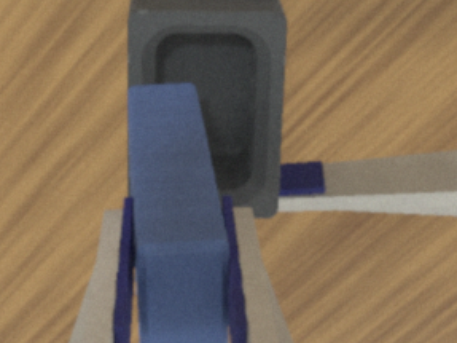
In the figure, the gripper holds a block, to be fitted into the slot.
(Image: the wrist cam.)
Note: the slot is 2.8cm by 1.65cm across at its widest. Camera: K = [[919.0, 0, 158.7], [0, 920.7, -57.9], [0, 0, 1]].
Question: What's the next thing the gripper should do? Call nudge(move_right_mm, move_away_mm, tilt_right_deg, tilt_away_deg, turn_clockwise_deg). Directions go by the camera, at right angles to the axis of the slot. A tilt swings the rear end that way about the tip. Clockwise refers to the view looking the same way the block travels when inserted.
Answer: nudge(6.9, -2.1, -4, -5, 2)

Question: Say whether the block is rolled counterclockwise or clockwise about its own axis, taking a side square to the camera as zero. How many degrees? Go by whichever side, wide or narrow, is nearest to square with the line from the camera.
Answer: clockwise, 5.0°
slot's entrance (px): (205, 118)
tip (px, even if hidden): (162, 143)
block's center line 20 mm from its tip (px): (172, 223)
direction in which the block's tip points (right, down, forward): [-0.06, -0.34, 0.94]
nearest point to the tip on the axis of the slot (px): (206, 130)
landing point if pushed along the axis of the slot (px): (162, 132)
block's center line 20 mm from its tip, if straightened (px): (161, 213)
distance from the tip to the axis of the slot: 0.007 m
